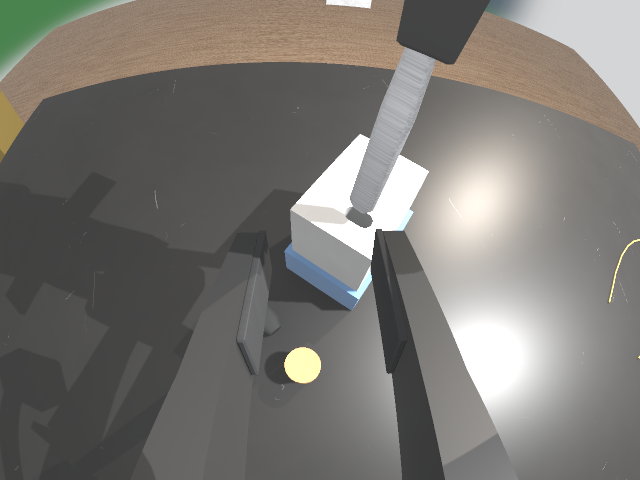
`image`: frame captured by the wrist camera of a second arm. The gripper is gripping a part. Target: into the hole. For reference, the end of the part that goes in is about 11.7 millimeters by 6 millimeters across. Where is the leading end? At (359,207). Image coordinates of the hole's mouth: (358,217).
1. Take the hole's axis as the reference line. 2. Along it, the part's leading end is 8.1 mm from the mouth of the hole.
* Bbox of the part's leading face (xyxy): [352, 202, 366, 213]
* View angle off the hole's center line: 34°
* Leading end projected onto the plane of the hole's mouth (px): (356,217)
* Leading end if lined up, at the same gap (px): (361,207)
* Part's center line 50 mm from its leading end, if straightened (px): (385,119)
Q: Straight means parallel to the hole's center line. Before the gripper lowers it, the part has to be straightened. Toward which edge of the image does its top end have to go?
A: Left
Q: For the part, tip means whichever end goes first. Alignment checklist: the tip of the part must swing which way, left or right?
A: right
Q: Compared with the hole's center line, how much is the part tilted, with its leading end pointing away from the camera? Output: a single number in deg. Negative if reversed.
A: -2
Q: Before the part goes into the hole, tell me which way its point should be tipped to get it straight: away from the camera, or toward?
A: Away
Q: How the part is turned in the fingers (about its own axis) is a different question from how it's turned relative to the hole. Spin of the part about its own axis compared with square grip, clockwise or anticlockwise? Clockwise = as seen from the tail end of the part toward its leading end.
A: Clockwise
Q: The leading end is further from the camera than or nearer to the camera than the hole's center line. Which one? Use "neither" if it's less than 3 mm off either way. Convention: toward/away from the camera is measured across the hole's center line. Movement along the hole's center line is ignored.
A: neither
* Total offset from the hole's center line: 1 mm
